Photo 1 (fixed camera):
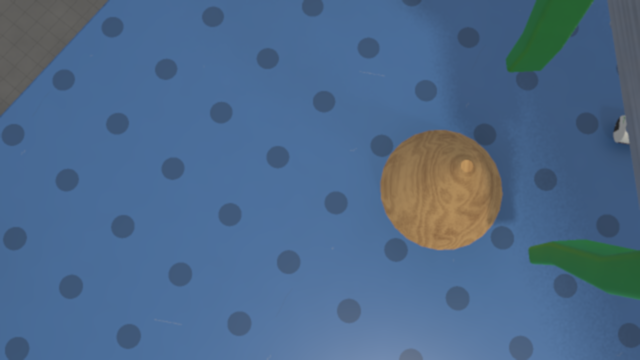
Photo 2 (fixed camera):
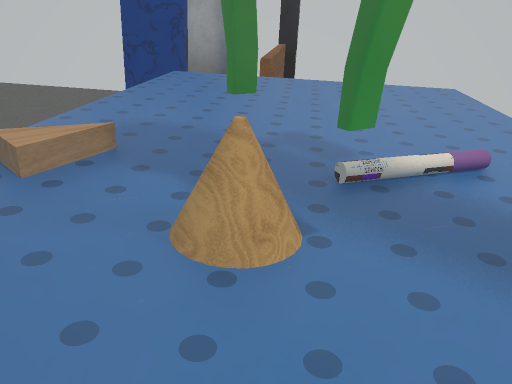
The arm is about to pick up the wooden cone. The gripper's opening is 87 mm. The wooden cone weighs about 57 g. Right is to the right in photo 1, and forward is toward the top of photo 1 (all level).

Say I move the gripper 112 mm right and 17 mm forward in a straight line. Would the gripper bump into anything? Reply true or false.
false
